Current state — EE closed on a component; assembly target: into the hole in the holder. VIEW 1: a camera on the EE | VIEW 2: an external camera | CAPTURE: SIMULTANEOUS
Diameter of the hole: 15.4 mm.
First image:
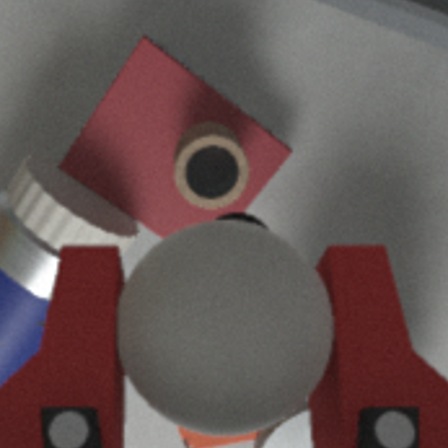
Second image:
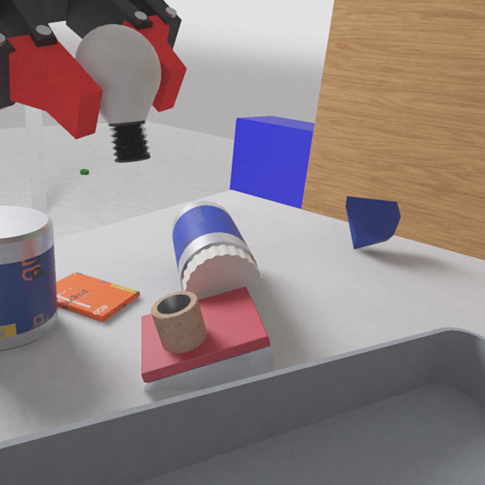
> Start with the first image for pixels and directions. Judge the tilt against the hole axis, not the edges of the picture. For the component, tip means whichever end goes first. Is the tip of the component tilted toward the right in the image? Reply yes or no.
yes

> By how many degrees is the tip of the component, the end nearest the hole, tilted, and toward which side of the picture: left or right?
9° to the right

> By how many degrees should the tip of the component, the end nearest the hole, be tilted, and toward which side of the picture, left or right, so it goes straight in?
9° to the left

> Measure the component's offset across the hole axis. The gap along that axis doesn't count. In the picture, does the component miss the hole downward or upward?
It misses upward in the picture.

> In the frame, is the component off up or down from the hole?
up

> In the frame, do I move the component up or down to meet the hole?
down
